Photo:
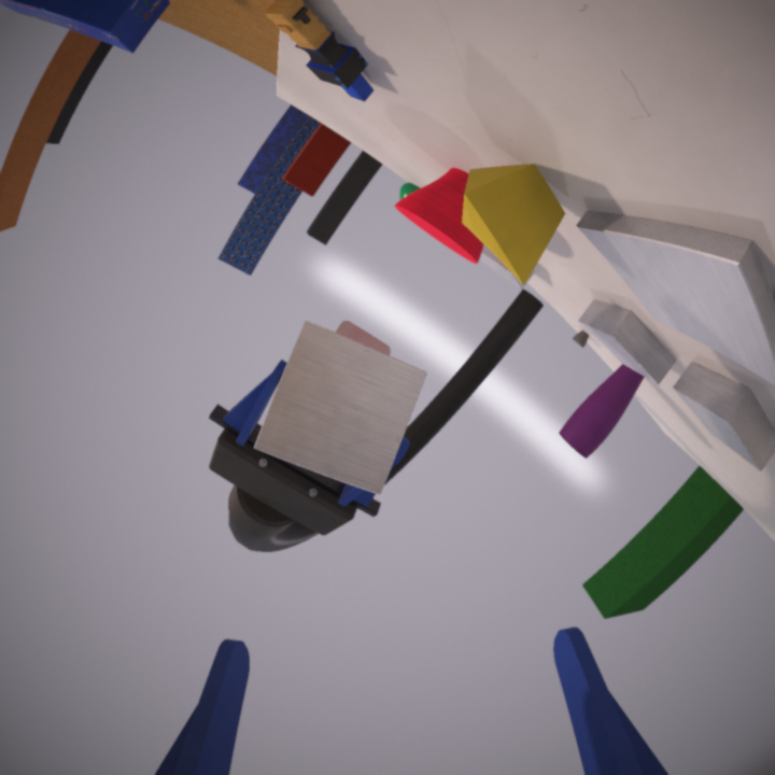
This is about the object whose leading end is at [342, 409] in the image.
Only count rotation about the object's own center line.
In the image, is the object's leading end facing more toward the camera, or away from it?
toward
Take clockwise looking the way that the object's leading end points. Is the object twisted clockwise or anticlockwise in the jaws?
clockwise
